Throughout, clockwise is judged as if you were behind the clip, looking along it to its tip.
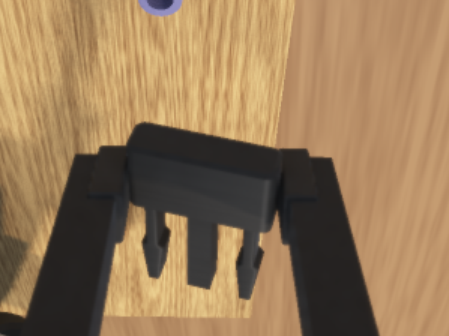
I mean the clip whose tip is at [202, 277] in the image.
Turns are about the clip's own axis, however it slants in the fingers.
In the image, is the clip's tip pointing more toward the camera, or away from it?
away
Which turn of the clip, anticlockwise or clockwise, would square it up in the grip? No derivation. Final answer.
anticlockwise
